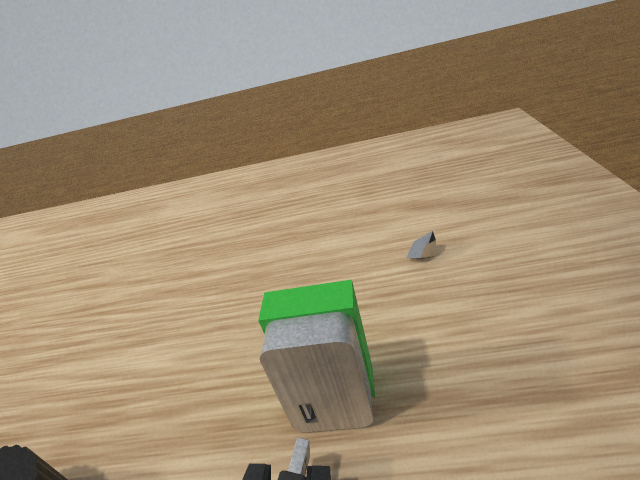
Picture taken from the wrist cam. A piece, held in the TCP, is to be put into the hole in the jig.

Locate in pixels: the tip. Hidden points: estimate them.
(303, 446)

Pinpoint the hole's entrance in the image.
(308, 413)

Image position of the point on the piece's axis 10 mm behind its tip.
(296, 476)

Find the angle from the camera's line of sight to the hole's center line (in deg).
59

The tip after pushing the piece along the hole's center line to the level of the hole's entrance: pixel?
(306, 414)

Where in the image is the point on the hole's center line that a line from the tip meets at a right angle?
(306, 445)

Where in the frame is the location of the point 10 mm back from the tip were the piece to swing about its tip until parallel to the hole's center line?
(301, 476)

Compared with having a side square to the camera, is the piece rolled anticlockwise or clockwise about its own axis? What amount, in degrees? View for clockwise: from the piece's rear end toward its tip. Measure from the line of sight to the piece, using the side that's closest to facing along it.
9° anticlockwise

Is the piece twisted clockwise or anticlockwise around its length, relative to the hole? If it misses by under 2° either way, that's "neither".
clockwise

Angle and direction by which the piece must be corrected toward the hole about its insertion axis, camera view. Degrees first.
13° counterclockwise

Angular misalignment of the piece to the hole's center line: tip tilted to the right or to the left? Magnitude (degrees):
11° right

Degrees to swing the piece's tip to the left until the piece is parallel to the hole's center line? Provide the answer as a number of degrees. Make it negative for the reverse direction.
11

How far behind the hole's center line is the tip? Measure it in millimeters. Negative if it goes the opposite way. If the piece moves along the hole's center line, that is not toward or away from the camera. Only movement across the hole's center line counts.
0.6
